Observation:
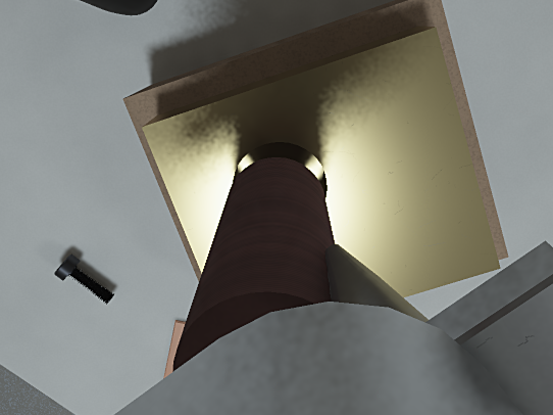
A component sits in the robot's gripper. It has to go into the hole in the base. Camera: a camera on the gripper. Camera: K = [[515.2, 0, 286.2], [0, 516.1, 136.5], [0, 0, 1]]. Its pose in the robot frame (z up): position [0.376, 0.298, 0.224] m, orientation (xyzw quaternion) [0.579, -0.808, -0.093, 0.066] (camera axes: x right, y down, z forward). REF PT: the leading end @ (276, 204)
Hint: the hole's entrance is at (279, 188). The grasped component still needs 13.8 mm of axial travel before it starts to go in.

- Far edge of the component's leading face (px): (274, 250)
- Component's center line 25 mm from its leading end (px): (274, 239)
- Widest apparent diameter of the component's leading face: 98 px
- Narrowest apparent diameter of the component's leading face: 93 px
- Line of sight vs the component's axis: 21 deg
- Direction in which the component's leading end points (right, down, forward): [0.00, -0.23, 0.97]
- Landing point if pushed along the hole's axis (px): (277, 190)
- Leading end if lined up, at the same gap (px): (279, 202)
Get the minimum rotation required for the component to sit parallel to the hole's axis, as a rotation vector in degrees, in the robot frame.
[0, 0, 0]
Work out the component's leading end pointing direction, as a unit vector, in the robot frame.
[0.00, 0.00, -1.00]
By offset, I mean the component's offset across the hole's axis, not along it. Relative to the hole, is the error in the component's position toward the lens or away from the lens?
Away from the lens
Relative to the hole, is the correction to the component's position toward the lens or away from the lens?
Toward the lens
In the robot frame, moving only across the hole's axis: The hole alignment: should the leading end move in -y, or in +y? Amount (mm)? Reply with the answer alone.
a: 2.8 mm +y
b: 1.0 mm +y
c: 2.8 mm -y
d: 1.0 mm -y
d
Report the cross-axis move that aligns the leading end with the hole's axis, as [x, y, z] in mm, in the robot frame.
[0.4, -1.0, 0.0]
